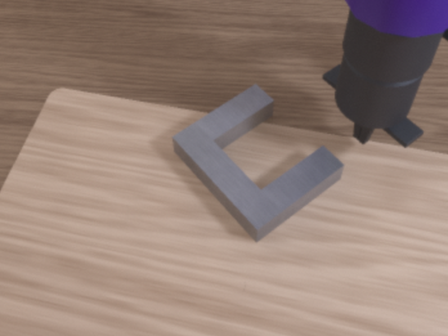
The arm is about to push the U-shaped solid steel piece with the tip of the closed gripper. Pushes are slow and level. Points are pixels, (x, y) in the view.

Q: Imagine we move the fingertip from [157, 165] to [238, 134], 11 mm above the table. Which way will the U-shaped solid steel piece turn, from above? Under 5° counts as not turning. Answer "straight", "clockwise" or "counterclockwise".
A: clockwise
